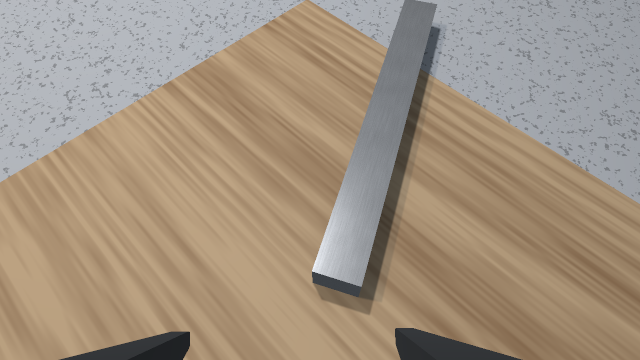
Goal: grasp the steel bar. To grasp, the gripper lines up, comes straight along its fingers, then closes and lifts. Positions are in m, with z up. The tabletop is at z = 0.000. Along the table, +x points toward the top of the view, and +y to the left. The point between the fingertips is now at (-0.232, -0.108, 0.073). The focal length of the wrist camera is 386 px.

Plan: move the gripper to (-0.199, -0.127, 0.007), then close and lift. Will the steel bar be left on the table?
Yes.

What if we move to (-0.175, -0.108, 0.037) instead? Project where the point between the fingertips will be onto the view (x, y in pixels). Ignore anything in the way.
(301, 230)

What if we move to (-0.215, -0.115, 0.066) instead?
(313, 293)
